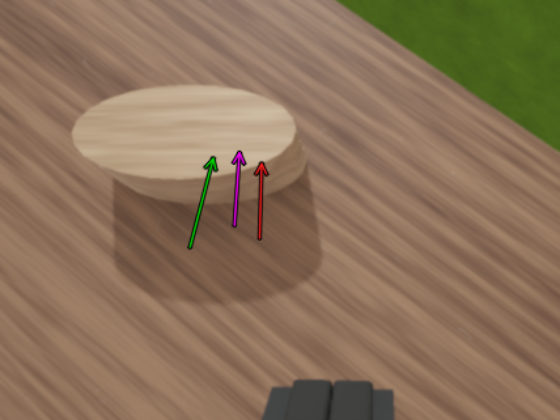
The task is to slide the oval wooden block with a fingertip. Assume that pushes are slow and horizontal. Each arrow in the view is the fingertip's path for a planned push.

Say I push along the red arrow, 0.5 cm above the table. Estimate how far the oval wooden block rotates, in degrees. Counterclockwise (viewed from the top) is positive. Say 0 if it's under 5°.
21
